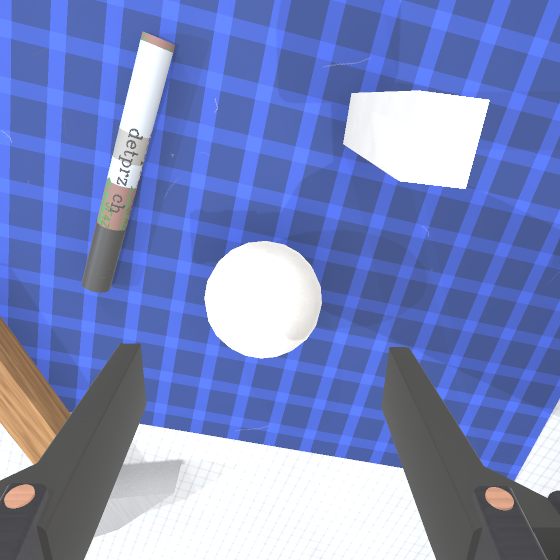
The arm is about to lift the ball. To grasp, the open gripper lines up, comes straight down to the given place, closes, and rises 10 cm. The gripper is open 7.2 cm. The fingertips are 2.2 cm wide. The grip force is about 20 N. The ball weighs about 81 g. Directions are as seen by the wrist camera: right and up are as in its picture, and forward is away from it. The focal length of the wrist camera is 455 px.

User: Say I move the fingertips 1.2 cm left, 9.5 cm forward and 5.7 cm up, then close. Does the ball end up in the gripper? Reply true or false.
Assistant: false
